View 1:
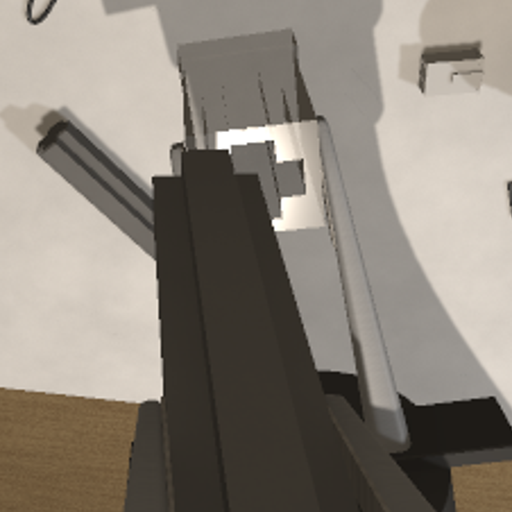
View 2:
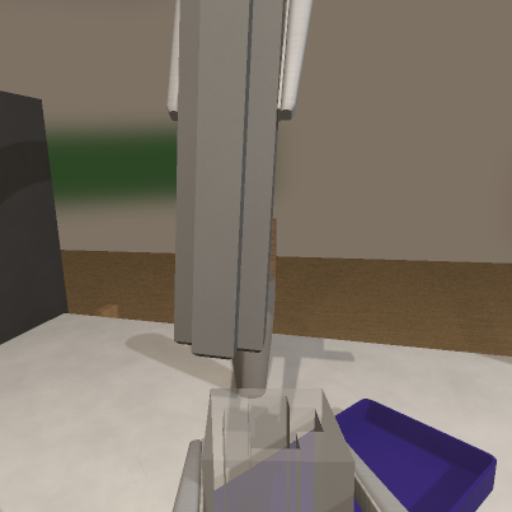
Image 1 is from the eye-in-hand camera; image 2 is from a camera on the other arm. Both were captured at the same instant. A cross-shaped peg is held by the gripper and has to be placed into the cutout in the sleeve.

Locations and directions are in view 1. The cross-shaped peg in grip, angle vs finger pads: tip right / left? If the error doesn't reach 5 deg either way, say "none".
none

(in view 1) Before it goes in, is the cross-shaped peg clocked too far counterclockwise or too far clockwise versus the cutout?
clockwise

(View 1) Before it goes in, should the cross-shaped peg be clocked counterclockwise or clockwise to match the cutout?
counterclockwise

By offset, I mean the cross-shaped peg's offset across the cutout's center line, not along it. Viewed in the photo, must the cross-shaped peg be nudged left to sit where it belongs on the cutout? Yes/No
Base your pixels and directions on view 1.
No

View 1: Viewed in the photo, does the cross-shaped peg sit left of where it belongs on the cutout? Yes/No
Yes

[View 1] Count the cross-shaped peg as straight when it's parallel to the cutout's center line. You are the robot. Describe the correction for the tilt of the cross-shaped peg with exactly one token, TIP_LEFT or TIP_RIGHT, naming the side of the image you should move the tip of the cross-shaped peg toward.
TIP_RIGHT

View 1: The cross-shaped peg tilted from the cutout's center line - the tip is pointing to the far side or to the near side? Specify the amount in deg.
0 deg

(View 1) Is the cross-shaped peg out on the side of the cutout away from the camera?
No

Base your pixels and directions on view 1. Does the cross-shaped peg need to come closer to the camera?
No.
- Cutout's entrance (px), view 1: (256, 182)
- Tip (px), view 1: (203, 191)
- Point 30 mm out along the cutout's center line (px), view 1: (269, 259)
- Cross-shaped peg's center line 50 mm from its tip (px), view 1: (232, 356)
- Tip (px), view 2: (220, 342)
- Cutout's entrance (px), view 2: (270, 418)
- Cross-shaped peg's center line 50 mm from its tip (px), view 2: (227, 158)
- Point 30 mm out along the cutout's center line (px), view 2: (269, 306)
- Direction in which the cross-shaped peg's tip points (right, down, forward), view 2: [-0.03, 0.98, 0.17]
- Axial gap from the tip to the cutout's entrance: 16 mm
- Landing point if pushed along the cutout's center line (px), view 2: (222, 397)
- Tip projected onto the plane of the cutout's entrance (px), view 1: (201, 153)

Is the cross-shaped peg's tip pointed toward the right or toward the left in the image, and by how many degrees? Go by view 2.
Toward the left, 4°

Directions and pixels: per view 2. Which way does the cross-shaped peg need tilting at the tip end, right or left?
Right
